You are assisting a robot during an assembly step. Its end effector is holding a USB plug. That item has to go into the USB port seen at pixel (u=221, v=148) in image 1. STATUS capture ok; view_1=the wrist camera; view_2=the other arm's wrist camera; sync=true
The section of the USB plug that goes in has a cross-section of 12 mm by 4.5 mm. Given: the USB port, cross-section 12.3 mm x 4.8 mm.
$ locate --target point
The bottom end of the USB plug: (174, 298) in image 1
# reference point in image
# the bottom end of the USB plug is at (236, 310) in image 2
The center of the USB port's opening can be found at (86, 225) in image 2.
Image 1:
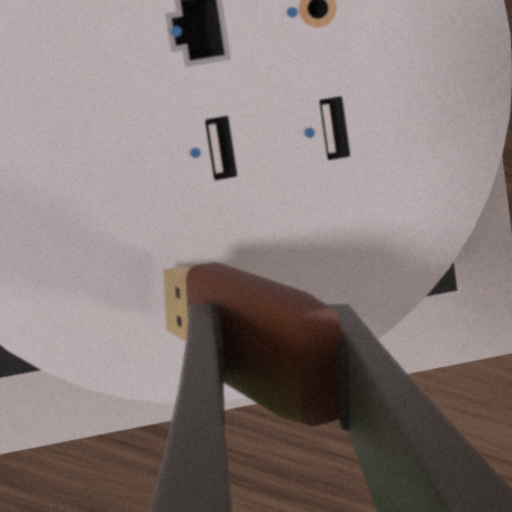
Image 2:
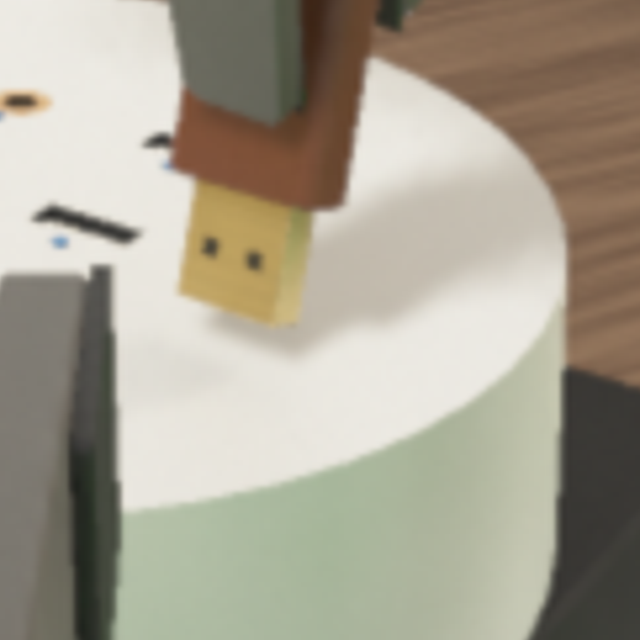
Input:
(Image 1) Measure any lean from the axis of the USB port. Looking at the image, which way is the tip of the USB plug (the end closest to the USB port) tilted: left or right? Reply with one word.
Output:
left
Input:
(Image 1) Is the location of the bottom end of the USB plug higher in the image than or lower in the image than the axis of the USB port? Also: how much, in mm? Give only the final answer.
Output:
28 mm lower
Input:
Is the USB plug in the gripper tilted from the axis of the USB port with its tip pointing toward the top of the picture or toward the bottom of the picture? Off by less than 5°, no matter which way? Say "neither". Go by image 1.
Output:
neither
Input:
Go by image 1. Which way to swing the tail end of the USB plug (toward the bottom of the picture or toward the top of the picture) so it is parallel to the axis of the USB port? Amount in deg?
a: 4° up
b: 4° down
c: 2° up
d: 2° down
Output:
b
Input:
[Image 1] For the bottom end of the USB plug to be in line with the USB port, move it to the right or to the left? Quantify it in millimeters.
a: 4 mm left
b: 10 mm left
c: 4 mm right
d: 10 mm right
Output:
d
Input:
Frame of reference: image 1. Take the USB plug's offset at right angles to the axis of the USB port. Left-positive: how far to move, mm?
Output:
-10 mm
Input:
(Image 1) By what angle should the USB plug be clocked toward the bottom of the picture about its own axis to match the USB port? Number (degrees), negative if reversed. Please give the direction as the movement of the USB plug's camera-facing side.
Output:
7
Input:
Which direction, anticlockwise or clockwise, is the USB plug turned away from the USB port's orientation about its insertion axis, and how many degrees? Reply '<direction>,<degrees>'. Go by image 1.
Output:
clockwise,7
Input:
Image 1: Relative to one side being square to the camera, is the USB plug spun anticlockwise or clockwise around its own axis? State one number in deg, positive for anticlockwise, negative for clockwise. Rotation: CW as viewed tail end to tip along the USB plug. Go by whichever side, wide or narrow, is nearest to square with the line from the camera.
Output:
30
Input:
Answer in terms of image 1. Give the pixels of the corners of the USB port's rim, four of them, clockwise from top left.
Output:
(204, 119), (228, 115), (237, 176), (214, 181)
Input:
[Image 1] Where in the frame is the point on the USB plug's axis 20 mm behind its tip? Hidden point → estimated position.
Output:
(230, 324)
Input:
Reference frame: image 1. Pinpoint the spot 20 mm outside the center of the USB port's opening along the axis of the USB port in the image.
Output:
(248, 160)
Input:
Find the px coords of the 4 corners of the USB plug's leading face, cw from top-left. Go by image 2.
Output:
(174, 295), (200, 292), (298, 325), (273, 328)
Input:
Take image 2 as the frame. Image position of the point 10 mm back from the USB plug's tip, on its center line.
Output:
(252, 209)
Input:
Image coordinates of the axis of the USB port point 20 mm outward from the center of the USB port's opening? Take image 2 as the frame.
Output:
(87, 53)
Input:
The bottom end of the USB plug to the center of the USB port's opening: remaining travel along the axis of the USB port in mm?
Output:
4 mm
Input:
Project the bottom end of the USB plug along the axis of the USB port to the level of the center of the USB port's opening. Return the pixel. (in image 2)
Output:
(235, 346)
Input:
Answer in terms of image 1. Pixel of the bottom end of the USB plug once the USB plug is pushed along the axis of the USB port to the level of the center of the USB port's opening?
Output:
(171, 292)
